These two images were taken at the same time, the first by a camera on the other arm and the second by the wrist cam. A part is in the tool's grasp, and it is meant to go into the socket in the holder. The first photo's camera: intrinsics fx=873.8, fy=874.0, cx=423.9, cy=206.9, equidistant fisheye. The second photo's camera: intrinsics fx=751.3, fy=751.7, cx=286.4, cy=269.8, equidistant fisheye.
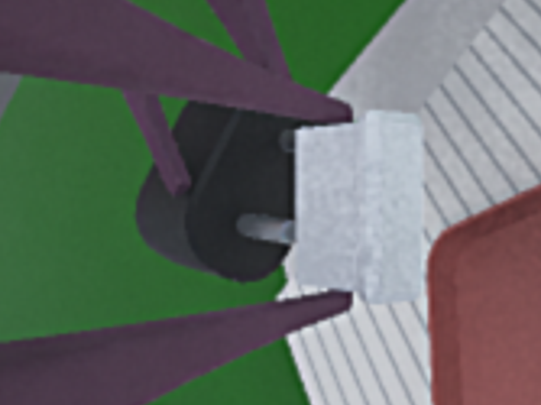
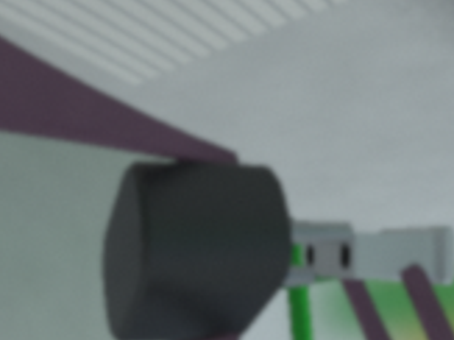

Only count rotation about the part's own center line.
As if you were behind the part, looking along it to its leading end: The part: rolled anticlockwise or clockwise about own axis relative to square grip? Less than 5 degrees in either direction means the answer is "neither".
Anticlockwise
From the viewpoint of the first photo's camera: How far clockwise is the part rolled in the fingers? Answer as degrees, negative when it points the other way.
28
